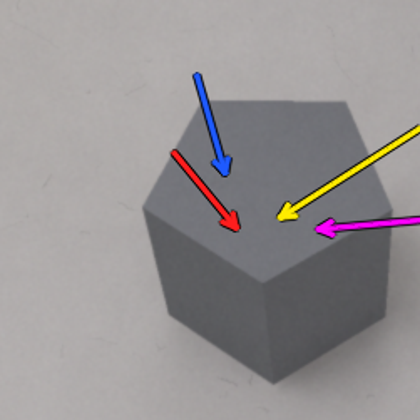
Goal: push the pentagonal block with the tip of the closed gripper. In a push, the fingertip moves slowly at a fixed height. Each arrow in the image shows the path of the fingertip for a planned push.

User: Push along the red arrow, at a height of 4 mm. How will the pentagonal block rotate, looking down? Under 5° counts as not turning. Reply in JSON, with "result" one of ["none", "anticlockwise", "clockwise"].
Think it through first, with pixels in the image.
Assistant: The push goes from (174, 152) to (236, 228).
In the image, it goes mostly down.
The center of mass is at (274, 235). Projected to the push's height, it's at (277, 277).
The push's line passes through the center of mass.
Pushing down, through the center of mass, slides it with almost no turn.
Answer: {"result": "none"}
